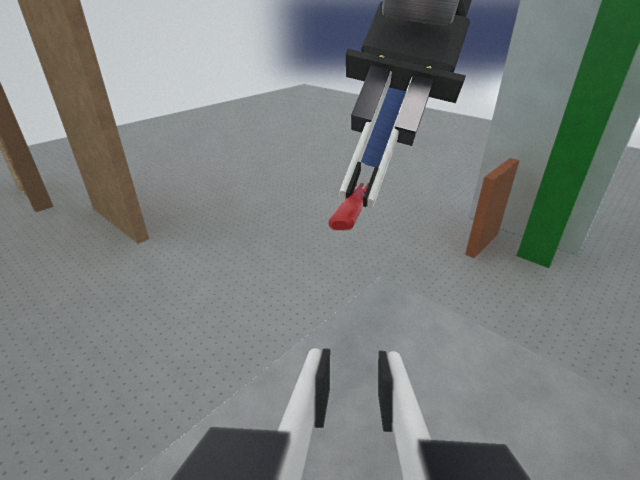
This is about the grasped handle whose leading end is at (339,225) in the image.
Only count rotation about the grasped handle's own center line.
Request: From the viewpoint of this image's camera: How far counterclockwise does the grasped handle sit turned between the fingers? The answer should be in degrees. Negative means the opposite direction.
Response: 15.5

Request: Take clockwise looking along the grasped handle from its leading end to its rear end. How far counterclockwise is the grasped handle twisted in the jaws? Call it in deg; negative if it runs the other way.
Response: 15.5

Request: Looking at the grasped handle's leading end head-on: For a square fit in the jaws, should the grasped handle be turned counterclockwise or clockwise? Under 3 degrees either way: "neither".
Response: Clockwise
